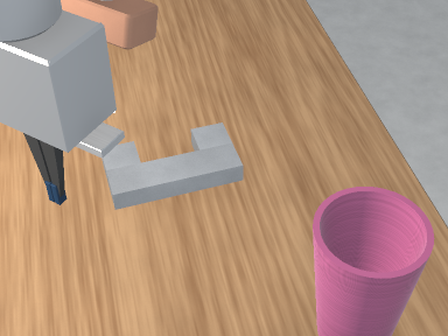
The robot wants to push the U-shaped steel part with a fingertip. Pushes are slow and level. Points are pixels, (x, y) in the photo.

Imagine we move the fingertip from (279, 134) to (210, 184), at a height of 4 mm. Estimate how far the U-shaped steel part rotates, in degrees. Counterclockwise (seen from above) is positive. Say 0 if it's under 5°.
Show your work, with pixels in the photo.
In the photo, it goes mostly left.
The center of mass is at (172, 167).
The push's line passes below the center of mass.
Pushing left, below the center of mass, turns it clockwise.
Answer: -19
